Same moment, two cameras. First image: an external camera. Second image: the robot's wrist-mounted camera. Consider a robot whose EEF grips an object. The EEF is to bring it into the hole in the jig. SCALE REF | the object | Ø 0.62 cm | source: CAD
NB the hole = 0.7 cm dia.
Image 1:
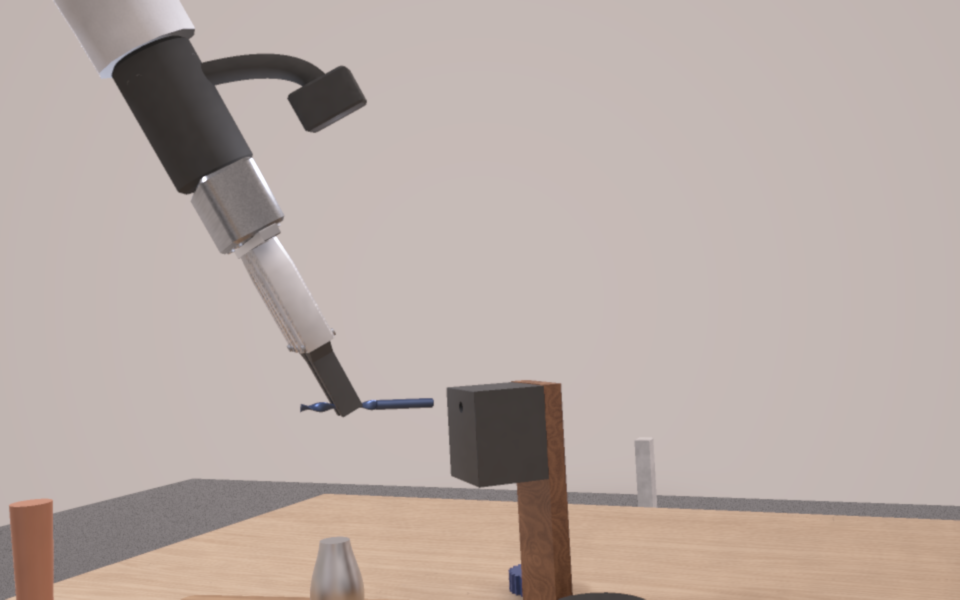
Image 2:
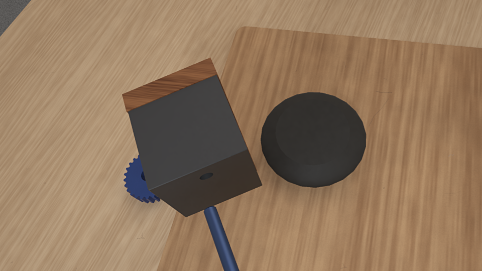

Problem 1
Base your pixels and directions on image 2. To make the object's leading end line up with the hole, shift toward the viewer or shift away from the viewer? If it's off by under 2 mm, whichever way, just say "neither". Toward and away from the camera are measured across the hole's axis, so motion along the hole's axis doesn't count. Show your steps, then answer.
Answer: Image 2: leading end at (209, 208), hole at (206, 176)
Image 1: leading end at (432, 402), hole at (461, 407)
Let g be the gap along the axis, d the offset away from image 2's camera, and s the offset to the right in image 2
s ≈ -3.6 mm
In image 2 it looks 14.6 mm out along the axis: 0.92 g + 0.39 d = 14.6
In image 1 it looks -4.3 mm across the axis (down is positive): 0.97 d + 0.25 s = -4.3
Solving: g = 17.4 mm, d = -3.5 mm
Final answer: away
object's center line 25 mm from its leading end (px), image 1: (394, 404)
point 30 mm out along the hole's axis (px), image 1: (415, 411)
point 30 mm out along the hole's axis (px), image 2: (226, 233)
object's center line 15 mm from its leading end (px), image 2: (220, 238)
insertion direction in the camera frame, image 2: [-0.34, -0.82, 0.46]
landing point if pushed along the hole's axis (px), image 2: (198, 176)
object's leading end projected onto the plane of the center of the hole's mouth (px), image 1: (458, 400)
